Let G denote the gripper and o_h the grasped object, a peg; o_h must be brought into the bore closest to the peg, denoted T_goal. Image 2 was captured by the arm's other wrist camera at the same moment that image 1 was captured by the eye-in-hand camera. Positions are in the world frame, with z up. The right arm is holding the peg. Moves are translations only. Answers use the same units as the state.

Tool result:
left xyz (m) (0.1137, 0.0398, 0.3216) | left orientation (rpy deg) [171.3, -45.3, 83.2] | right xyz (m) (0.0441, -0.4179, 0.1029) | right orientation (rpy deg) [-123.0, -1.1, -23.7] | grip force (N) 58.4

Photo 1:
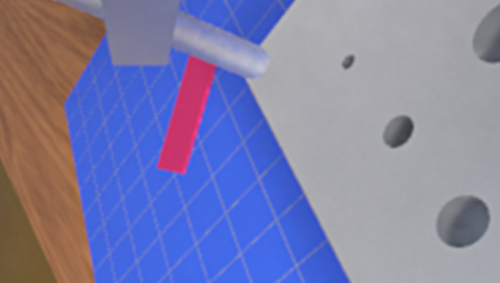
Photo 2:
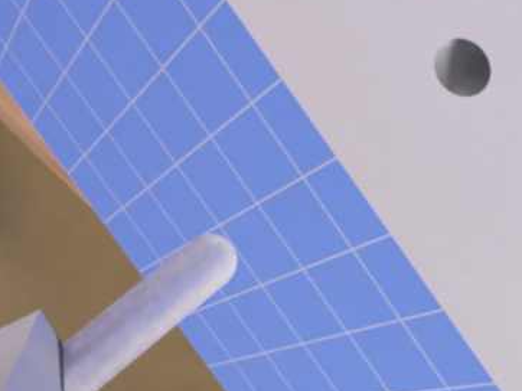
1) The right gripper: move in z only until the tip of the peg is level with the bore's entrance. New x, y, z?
(0.0441, -0.4179, 0.0616)

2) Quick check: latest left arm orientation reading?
[171.3, -45.3, 83.2]

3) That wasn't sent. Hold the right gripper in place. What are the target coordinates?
(0.0441, -0.4179, 0.1029)
